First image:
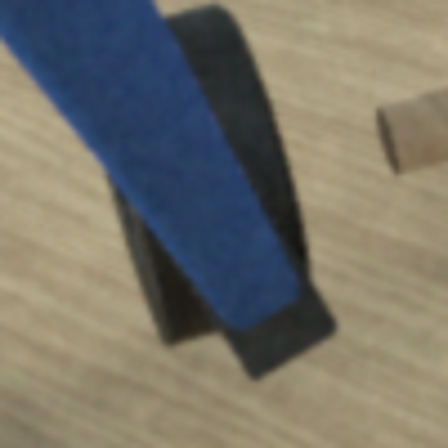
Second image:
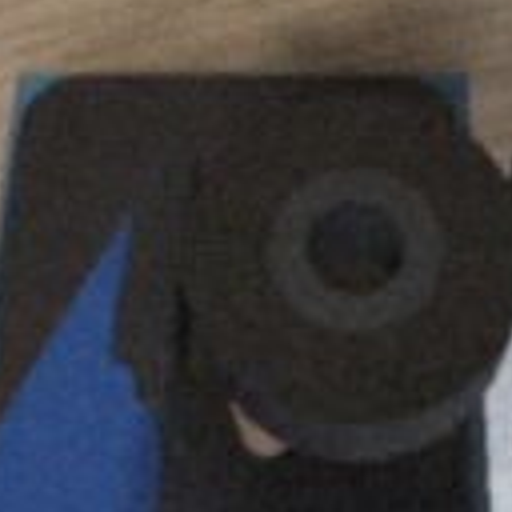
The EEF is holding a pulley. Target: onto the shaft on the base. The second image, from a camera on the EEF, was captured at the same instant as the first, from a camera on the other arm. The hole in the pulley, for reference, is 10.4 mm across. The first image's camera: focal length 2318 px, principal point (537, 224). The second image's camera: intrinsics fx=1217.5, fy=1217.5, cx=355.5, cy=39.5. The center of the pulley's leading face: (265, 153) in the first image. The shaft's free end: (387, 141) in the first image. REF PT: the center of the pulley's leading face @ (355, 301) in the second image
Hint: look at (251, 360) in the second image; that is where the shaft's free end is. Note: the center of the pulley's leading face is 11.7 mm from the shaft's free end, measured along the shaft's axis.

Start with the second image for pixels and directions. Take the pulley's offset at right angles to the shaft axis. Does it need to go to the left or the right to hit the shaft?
left
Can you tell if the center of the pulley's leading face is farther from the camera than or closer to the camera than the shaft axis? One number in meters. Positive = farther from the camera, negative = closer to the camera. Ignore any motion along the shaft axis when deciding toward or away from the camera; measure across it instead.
0.0016
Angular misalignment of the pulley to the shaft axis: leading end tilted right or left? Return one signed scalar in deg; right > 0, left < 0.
0.0
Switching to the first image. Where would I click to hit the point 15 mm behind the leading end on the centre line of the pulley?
(138, 189)
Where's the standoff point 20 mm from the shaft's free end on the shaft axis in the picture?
(212, 191)
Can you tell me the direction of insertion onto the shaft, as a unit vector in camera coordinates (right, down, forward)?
[0.93, -0.28, 0.23]
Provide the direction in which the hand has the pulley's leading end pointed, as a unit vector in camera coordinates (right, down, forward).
[0.93, -0.28, 0.23]
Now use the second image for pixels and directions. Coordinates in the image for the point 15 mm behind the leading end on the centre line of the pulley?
(355, 254)
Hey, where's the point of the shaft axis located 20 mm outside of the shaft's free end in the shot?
(237, 306)
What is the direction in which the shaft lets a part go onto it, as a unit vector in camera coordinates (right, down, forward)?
[0.00, 0.52, 0.86]
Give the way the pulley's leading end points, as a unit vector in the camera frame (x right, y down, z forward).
[0.00, 0.52, 0.86]
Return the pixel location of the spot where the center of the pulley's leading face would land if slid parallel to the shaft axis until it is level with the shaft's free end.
(355, 332)
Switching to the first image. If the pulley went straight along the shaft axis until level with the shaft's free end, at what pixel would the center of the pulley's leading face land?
(361, 126)
